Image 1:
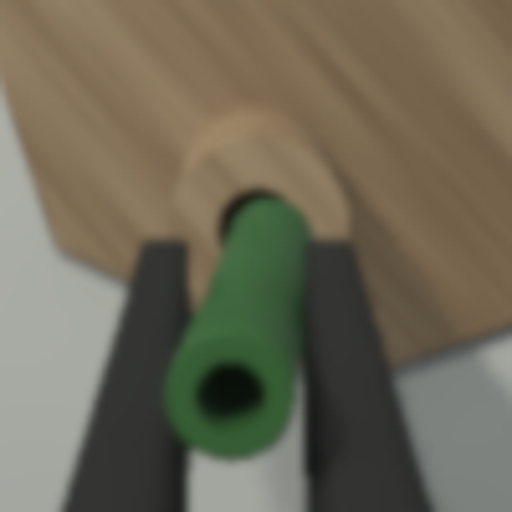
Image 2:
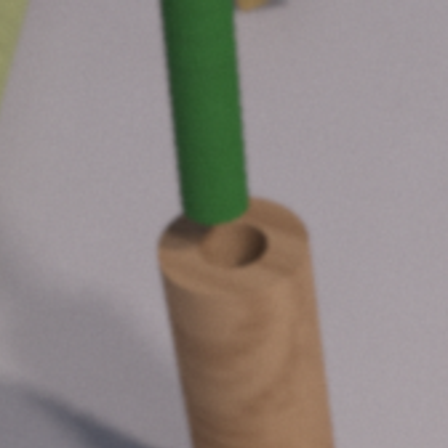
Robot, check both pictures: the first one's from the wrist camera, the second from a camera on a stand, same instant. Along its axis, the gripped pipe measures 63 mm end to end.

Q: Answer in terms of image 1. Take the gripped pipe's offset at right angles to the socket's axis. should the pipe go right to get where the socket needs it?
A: no
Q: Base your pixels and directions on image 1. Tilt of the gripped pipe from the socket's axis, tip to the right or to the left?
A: Right
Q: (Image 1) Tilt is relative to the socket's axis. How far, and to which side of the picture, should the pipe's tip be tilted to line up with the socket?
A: 2.9° to the left
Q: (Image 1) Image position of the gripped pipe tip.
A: (272, 240)
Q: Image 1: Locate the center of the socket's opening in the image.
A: (258, 230)
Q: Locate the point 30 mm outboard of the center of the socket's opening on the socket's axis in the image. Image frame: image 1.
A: (260, 280)
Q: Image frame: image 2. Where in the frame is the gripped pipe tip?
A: (215, 203)
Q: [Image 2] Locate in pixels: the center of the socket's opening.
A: (233, 245)
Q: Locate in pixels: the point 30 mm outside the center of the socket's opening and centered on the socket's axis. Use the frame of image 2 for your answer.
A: (199, 22)
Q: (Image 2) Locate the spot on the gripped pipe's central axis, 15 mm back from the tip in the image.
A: (204, 90)
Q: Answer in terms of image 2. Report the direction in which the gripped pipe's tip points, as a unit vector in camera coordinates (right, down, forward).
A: [-0.04, 0.65, 0.76]
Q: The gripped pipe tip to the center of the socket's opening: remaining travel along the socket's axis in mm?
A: 6.3 mm
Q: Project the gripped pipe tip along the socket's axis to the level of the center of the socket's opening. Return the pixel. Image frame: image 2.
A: (221, 247)
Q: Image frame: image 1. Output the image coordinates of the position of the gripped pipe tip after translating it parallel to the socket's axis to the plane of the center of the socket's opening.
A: (271, 231)
